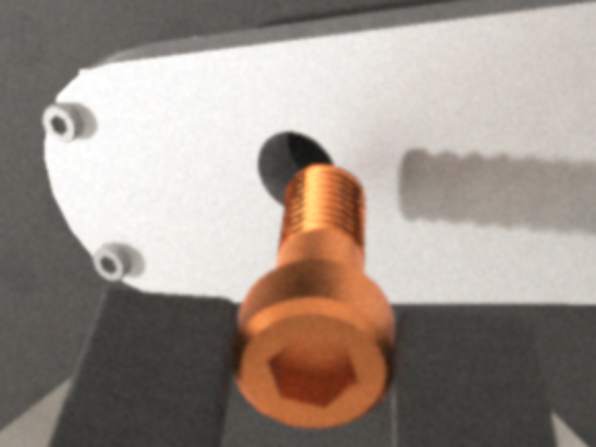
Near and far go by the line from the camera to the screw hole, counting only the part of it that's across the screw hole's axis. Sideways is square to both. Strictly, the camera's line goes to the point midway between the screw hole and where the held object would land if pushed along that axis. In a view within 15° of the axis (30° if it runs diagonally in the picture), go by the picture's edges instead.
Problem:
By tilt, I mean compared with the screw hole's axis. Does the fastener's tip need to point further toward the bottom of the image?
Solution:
Yes
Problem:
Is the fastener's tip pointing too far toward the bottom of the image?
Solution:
No
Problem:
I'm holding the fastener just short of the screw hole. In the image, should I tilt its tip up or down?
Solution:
Down
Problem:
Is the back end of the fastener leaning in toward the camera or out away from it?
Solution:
toward
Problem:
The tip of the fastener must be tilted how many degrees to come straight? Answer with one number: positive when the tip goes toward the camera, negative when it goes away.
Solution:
+14°
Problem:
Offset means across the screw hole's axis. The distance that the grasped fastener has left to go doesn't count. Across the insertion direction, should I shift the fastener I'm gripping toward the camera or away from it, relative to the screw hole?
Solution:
I should shift it away from the camera.
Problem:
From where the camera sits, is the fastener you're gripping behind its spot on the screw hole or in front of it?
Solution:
In front
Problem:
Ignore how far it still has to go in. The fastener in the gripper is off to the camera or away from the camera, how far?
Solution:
To the camera, 3.2 mm.
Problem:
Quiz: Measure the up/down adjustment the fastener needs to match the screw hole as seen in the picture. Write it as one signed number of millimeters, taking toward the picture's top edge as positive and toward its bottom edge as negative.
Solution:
+3.8 mm
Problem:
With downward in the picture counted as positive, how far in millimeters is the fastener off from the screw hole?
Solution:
+3.8 mm
